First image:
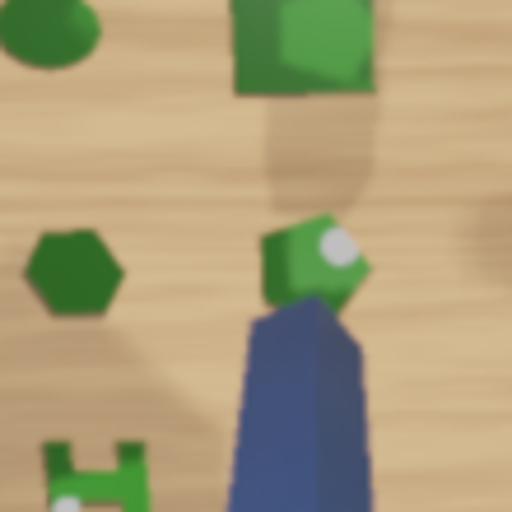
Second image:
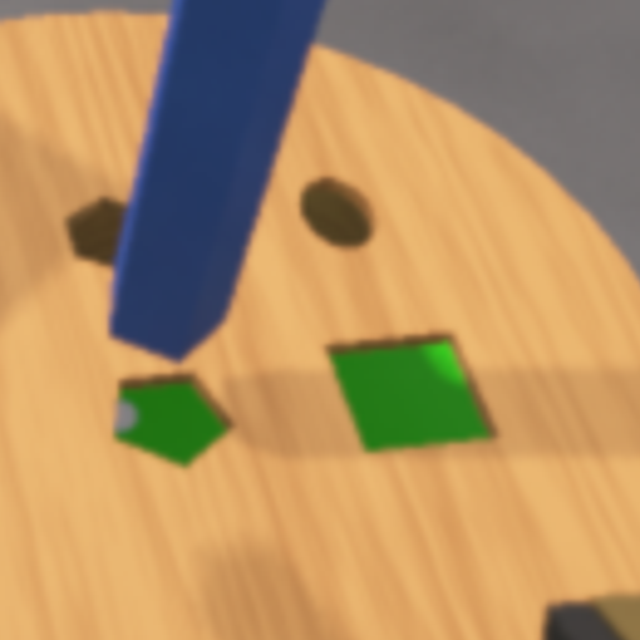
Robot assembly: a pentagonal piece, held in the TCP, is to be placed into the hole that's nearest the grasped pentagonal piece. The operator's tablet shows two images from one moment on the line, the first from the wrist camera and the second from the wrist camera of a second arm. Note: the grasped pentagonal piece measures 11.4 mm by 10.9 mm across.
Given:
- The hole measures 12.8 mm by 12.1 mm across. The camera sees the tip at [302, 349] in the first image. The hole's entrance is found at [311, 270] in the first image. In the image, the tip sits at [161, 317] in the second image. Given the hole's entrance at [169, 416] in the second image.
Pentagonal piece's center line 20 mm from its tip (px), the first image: [299, 431]
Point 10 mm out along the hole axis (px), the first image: [307, 302]
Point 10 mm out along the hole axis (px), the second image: [185, 351]
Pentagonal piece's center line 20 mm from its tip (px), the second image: [200, 165]
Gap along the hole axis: 15 mm
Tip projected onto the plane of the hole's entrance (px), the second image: [138, 416]
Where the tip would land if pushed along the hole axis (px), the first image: [309, 298]

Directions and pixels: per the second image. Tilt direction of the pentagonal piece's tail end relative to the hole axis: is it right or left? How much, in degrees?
1° right

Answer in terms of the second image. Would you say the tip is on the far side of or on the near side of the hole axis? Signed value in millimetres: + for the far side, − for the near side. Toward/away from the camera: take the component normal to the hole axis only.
-1

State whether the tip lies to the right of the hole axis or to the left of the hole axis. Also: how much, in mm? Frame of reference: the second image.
3 mm left

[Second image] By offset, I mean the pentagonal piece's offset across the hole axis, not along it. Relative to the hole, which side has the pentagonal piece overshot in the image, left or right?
Left

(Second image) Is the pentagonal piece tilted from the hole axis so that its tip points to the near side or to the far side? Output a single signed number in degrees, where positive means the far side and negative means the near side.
+2

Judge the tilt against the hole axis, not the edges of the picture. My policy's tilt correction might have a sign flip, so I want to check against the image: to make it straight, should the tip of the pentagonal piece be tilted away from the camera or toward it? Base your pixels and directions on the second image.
The tip should be tilted toward the camera.
